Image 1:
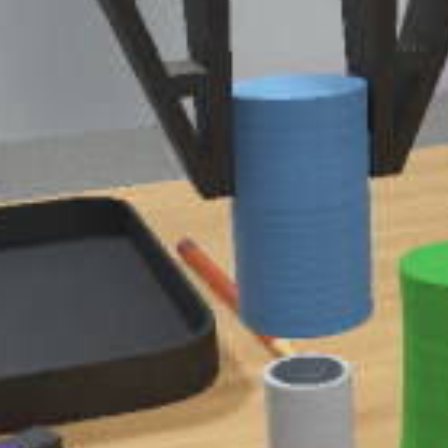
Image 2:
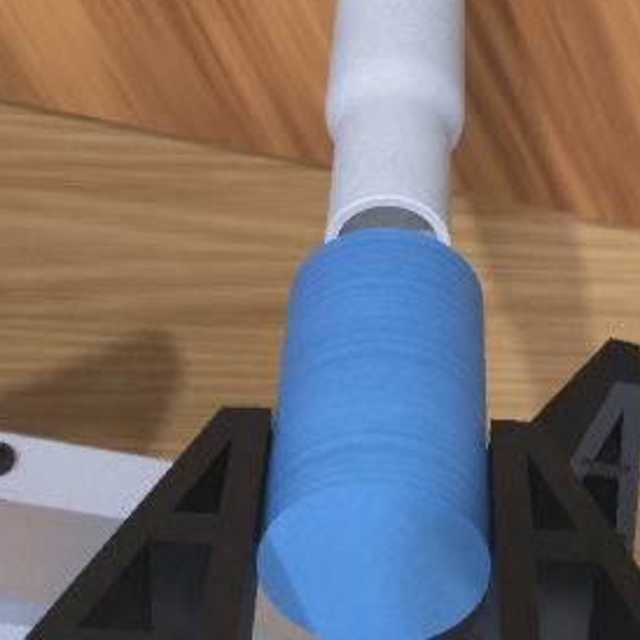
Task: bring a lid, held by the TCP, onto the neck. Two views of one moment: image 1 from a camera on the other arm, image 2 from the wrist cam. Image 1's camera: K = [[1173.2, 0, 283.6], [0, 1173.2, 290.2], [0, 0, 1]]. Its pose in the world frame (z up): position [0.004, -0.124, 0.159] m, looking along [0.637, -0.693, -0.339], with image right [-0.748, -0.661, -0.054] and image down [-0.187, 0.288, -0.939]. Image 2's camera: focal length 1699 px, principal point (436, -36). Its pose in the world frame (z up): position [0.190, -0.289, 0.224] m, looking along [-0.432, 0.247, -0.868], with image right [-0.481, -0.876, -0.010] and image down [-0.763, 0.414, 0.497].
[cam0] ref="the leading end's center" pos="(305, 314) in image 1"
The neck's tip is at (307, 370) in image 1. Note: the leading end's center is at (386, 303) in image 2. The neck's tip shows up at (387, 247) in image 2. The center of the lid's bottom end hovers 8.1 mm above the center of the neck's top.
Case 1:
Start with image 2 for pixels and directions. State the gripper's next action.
It's lined up and straight, so guide it straight on.
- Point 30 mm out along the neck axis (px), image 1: (296, 153)
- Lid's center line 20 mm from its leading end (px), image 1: (298, 167)
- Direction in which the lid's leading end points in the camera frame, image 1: [0.05, 0.94, 0.33]
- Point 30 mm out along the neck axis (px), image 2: (374, 484)
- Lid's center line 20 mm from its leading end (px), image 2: (378, 465)
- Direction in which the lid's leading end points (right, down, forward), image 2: [0.01, -0.49, 0.87]
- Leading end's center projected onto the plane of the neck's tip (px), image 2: (389, 246)
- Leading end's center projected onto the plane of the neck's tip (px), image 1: (308, 369)
